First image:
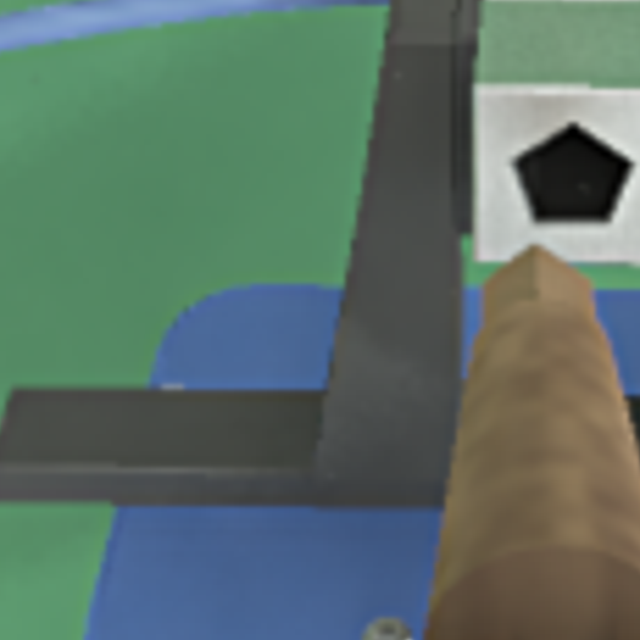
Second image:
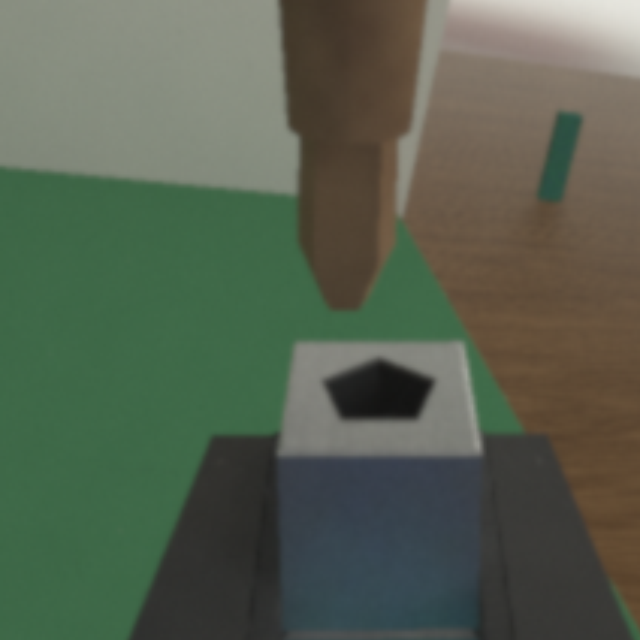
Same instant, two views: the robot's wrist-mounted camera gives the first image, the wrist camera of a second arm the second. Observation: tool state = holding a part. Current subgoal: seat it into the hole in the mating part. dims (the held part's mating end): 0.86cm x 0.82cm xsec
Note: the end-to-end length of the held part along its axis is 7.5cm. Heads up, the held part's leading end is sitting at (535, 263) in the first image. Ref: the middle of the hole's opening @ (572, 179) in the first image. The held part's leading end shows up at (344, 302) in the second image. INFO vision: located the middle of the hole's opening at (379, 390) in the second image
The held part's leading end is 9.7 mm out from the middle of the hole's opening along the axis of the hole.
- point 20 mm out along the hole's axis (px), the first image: (573, 321)
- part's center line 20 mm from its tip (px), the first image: (541, 416)
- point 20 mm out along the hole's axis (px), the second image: (377, 182)
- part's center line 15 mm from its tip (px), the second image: (349, 135)
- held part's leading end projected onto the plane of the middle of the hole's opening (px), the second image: (345, 402)
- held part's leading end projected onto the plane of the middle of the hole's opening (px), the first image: (537, 198)
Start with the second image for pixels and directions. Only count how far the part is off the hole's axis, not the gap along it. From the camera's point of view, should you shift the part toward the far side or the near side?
The far side
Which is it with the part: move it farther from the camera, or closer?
Move it farther from the camera, 1.8 mm.
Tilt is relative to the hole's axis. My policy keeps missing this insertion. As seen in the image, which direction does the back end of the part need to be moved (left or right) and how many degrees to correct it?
Left, 2 degrees
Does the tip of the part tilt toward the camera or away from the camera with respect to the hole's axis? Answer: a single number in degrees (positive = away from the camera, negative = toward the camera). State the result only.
-2
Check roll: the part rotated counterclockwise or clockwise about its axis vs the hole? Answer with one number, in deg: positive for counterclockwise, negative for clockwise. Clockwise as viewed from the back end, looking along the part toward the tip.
1
